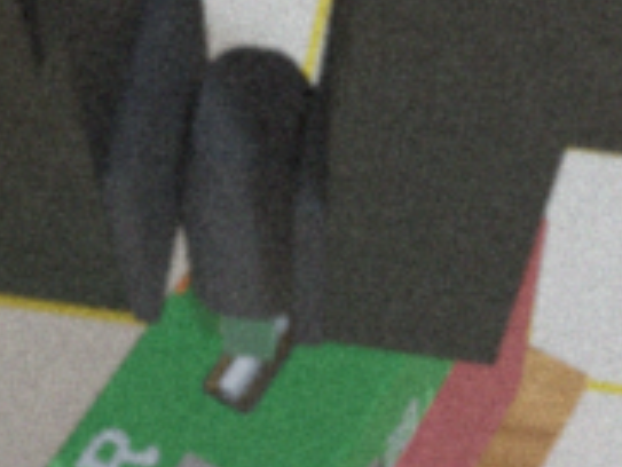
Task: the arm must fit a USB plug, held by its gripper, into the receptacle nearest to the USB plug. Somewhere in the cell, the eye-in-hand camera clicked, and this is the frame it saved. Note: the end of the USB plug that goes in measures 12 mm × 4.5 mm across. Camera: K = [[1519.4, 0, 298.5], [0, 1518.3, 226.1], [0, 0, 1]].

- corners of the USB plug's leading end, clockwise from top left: [246, 238], [293, 244], [272, 363], [224, 356]
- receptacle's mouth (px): [260, 347]
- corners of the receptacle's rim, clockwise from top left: [272, 285], [316, 308], [247, 412], [203, 388]
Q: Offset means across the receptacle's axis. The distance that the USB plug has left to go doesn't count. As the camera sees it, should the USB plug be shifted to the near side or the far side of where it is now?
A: the near side
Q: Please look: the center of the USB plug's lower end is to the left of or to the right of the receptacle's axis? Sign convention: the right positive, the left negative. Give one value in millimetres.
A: 0.7
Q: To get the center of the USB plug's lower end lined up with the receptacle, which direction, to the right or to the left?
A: left
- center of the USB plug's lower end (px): [259, 299]
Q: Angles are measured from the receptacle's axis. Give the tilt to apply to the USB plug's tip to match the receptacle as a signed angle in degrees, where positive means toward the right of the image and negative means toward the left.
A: +2.7°
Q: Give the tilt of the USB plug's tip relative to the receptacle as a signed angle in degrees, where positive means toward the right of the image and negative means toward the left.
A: -2.7°
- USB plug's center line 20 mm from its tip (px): [254, 201]
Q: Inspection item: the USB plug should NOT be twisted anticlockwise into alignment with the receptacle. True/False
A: True
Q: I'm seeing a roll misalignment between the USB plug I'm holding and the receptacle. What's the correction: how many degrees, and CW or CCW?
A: 22.5° CW
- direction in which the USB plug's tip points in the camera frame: [0.00, 0.44, 0.90]
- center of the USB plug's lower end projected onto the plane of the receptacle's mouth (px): [264, 331]
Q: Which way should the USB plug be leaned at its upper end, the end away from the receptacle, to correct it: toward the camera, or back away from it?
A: Back away from it
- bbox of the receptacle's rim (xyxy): [203, 285, 316, 412]
